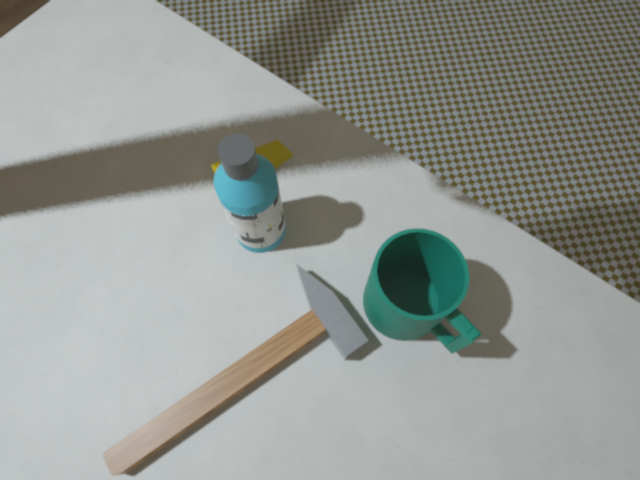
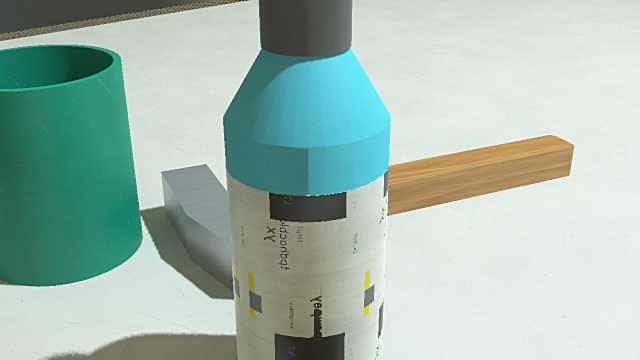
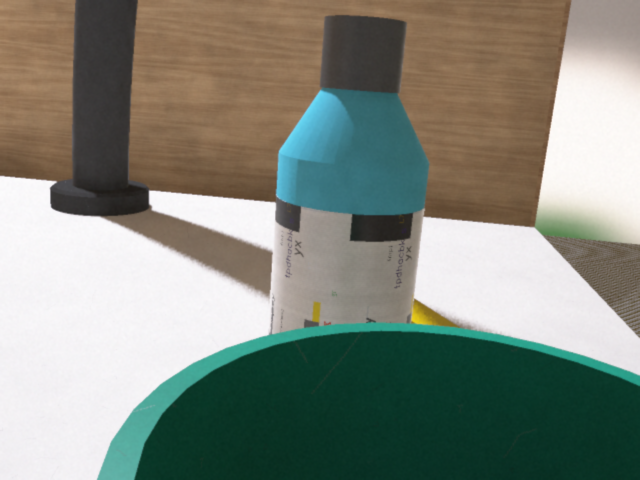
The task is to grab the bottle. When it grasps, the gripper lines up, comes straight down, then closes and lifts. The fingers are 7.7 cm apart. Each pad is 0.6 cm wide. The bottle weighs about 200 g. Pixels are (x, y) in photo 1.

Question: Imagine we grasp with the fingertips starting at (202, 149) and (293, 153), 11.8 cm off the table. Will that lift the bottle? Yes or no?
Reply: No
